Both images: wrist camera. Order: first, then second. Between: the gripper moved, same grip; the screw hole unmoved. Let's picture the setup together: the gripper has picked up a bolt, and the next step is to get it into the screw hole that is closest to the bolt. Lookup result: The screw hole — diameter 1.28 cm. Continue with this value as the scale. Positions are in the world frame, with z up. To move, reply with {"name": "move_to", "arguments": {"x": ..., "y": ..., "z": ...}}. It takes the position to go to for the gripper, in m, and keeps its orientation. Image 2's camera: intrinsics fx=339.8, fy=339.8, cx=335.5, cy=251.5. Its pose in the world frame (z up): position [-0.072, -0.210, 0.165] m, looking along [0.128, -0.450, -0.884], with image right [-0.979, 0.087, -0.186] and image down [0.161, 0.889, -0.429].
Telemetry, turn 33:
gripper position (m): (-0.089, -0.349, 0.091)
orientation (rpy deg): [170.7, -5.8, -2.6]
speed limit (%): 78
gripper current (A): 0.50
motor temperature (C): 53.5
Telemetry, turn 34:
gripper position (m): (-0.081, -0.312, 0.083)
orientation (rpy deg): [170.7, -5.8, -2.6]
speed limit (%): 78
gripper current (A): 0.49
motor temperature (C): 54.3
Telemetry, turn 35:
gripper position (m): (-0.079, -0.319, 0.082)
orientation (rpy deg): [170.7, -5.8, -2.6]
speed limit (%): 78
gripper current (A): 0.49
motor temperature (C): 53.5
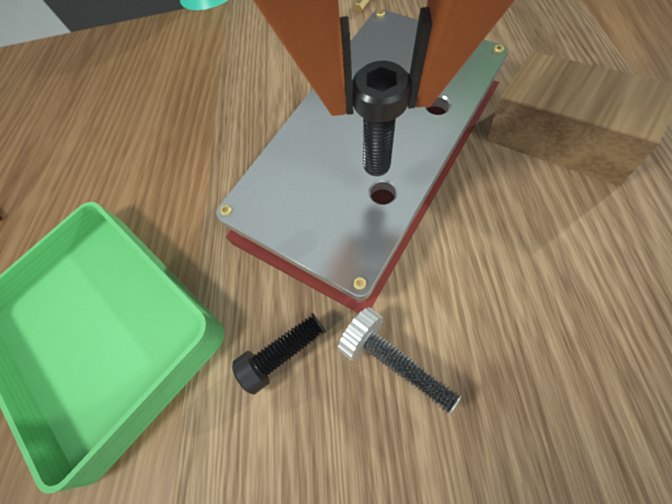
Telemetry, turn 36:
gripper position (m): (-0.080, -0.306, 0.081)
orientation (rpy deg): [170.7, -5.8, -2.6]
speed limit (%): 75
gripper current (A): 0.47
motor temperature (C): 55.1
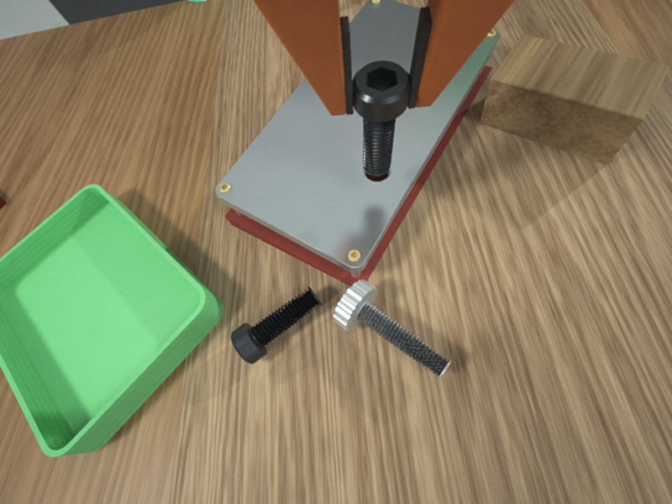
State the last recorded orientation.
[170.7, -5.8, -2.6]
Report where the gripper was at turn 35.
(-0.079, -0.319, 0.082)
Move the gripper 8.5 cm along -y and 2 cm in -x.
{"name": "move_to", "arguments": {"x": -0.100, "y": -0.391, "z": 0.081}}
